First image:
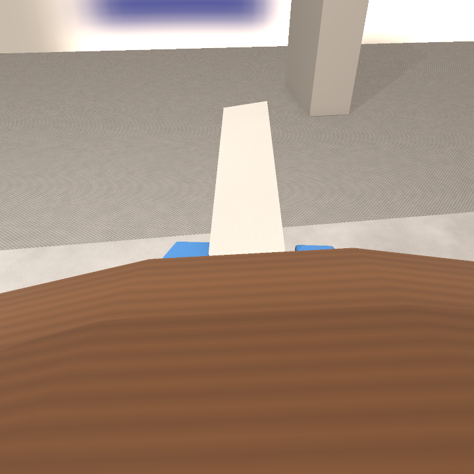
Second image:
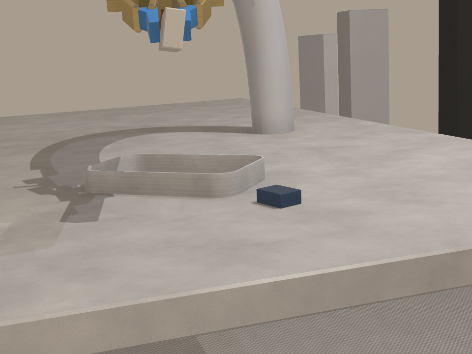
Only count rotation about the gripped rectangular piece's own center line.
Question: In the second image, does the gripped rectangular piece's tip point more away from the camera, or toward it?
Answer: toward
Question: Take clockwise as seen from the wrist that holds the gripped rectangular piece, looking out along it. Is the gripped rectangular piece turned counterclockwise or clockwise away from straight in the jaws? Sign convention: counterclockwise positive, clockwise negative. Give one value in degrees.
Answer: 10.1
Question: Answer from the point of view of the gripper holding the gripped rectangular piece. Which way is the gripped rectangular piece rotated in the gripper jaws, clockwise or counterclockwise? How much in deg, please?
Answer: counterclockwise, 10.1 degrees
